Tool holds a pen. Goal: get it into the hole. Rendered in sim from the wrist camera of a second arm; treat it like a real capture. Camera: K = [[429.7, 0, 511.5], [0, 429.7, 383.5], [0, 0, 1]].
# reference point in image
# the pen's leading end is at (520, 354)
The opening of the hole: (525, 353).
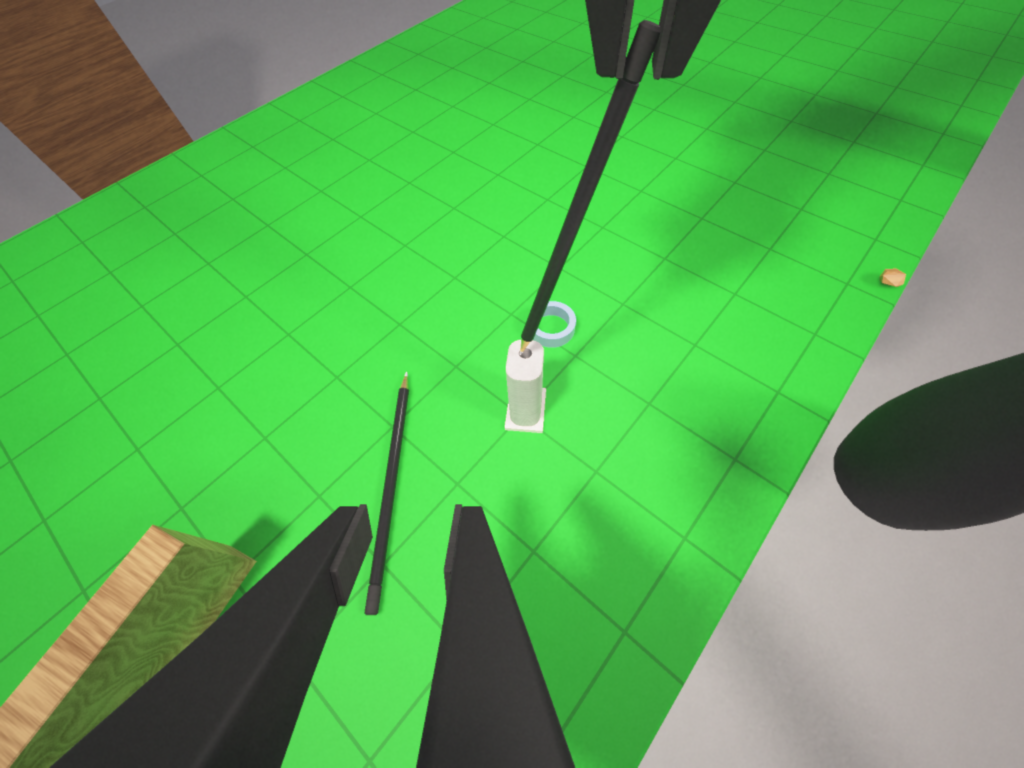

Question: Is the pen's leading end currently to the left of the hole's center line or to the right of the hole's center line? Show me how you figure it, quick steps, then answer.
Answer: Leading end at (520, 354), hole at (525, 353)
Gap along the axis ≈ 2.3 mm
Pushed straight in, it lands at (520, 357)
Its miss has a component of 5.2 px to the left
Scale that way ≈ 1.77 px/mm
Offset = 5.2 / 1.77 = 2.9 mm
Answer: Left

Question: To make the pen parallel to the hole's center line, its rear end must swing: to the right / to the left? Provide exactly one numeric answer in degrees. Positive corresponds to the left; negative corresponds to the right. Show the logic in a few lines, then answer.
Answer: Leading end at (520, 354)
50 mm back along its center line: (547, 285)
If it were straight, that would be at (517, 287)
The difference has a component of 30.5 px to the right
At about 2.14 px/mm, that's 30.5 / 2.14 = 14.3 mm
Its rear end leans asin(14.3 / 50) = 17° that way, so its leading end points to the left
Answer: 17

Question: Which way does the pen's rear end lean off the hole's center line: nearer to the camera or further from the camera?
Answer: Further

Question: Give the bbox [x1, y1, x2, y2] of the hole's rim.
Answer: [518, 347, 532, 358]

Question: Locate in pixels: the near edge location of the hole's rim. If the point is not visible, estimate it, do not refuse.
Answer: (525, 358)

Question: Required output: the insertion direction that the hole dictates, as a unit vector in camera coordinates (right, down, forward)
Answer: [0.04, 0.57, 0.82]

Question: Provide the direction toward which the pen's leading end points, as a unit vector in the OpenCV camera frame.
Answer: [-0.25, 0.60, 0.76]
